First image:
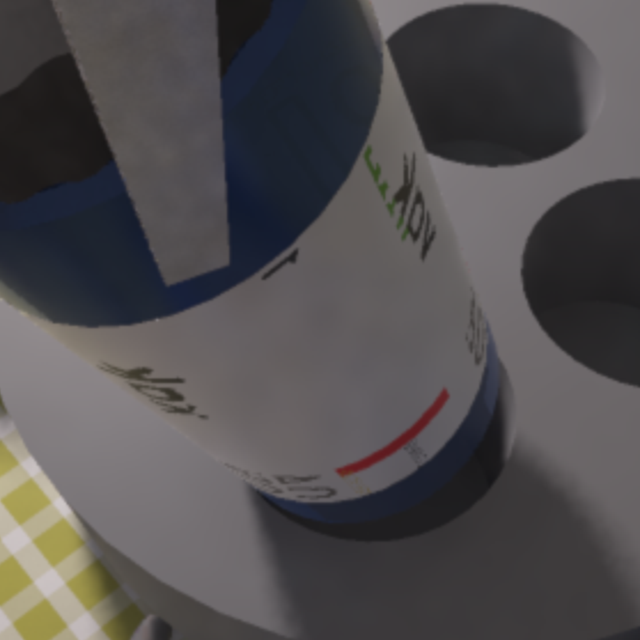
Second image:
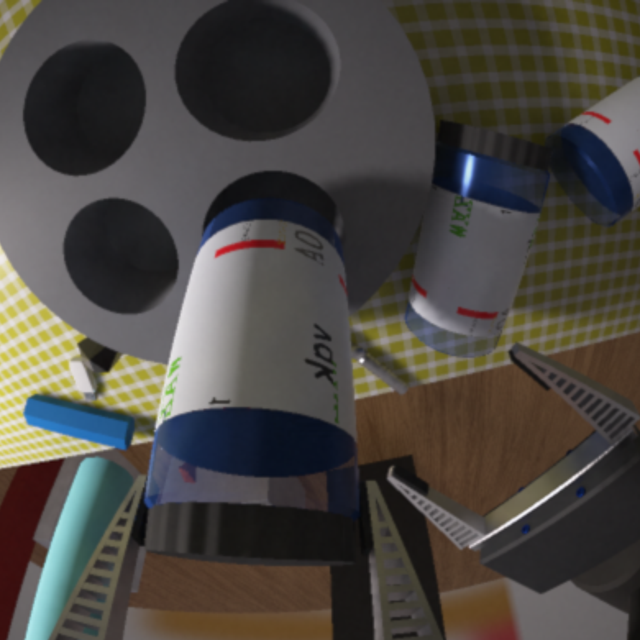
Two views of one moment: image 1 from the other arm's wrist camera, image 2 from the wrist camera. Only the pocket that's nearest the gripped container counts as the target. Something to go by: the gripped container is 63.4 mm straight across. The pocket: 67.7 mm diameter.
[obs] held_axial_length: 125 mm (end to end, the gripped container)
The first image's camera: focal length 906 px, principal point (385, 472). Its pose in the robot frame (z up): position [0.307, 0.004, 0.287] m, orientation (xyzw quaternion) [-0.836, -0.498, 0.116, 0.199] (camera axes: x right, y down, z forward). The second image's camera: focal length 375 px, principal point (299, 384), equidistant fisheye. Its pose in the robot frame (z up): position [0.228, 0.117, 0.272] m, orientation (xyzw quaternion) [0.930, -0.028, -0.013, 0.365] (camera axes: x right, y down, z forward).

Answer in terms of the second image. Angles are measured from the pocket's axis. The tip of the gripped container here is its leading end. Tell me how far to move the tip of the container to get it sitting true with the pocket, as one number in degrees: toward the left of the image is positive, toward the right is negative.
-3°

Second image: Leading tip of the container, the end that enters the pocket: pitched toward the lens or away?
Toward the lens

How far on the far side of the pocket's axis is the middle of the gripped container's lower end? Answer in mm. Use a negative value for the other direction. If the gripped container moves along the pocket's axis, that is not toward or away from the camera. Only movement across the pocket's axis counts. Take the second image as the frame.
3.0
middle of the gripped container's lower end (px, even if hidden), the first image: (359, 388)
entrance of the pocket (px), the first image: (372, 408)
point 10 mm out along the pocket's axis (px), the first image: (372, 385)
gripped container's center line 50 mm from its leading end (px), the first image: (272, 272)
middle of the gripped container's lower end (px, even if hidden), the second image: (271, 254)
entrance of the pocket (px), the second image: (272, 240)
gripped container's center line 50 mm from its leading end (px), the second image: (263, 344)
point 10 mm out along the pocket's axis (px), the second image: (271, 248)
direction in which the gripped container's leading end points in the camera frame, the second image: [0.01, -0.87, 0.49]
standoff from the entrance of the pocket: 10.6 mm
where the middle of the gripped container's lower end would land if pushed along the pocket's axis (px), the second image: (273, 246)
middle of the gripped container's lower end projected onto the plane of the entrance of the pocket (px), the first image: (360, 412)

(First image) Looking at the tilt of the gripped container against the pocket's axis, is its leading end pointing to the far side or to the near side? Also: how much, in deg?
far side, 7°

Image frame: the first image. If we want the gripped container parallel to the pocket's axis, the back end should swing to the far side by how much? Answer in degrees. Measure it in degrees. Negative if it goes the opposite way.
7
